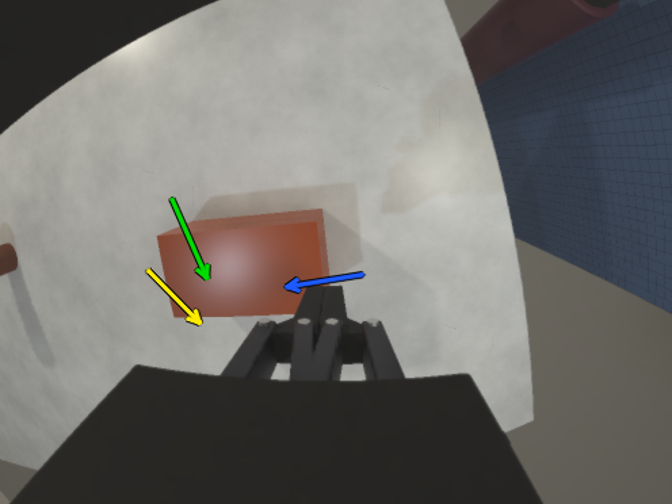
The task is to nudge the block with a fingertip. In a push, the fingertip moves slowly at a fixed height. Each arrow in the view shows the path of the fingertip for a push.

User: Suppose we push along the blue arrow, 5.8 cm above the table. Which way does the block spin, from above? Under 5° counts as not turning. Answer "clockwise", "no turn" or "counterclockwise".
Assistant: clockwise
